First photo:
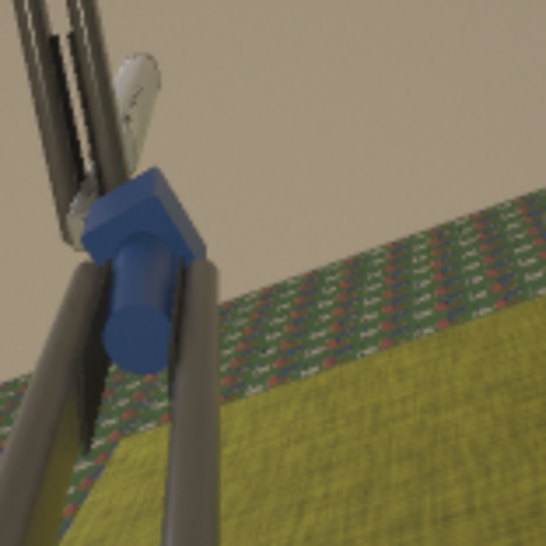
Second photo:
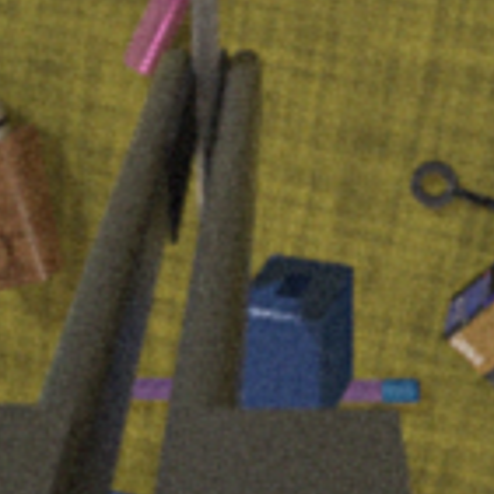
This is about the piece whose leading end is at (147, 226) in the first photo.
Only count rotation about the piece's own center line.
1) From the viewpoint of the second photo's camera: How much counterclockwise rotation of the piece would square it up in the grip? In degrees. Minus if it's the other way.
28.5

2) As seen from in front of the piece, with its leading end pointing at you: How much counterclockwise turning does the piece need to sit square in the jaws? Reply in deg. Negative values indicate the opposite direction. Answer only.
28.5
